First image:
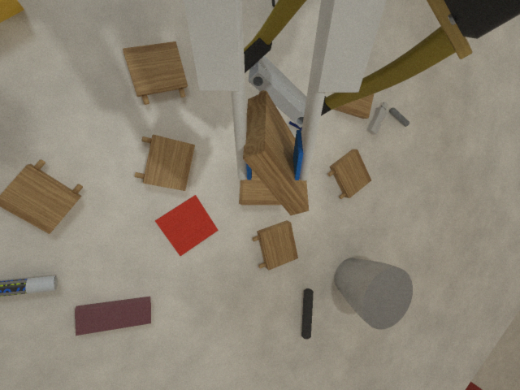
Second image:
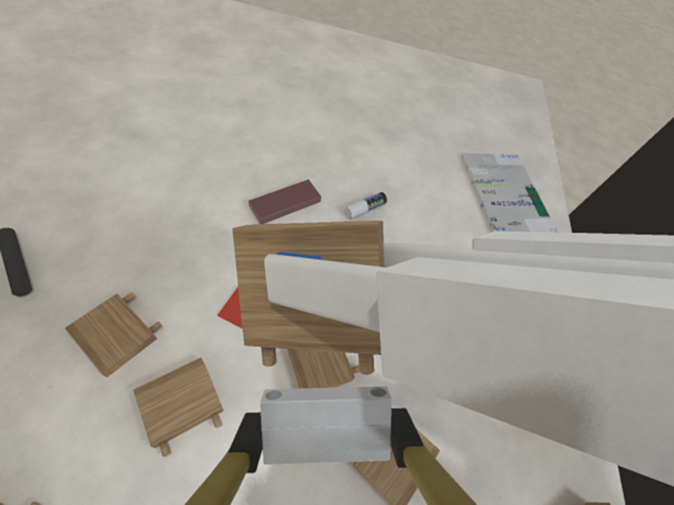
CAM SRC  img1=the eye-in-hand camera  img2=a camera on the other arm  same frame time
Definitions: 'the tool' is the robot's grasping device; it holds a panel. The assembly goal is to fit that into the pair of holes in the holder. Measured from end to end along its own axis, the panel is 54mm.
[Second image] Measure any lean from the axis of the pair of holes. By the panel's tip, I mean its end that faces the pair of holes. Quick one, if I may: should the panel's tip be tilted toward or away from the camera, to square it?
Away
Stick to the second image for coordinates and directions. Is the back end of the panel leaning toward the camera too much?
No
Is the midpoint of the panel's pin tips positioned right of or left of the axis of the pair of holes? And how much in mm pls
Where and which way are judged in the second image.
left, 3.4 mm
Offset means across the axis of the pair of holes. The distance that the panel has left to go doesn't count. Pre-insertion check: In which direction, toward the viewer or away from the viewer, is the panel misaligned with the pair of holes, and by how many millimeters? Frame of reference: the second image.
Away from the viewer, 5.2 mm
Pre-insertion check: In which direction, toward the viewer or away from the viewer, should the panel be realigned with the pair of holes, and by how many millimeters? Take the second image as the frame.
Toward the viewer, 5.2 mm
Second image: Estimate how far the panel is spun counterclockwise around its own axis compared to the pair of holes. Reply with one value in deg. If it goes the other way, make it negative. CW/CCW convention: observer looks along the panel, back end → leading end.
-18
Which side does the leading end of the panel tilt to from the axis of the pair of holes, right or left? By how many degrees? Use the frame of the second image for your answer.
right, 3°
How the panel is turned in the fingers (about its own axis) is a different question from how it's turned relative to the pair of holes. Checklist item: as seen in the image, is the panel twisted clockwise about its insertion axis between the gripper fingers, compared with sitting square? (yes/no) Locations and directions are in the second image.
No
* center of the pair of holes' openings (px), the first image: [280, 102]
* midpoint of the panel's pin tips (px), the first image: [278, 118]
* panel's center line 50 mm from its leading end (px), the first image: [279, 182]
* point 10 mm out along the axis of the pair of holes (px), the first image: [280, 111]
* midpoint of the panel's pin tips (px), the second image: [316, 367]
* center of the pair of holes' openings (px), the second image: [326, 393]
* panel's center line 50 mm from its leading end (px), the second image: [307, 234]
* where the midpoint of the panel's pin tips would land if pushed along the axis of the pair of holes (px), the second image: [316, 386]
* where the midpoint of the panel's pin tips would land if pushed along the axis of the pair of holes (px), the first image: [278, 110]
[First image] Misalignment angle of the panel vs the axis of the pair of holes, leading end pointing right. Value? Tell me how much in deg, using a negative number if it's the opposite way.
0
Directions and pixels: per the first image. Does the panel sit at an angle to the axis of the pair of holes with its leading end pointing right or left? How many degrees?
0°
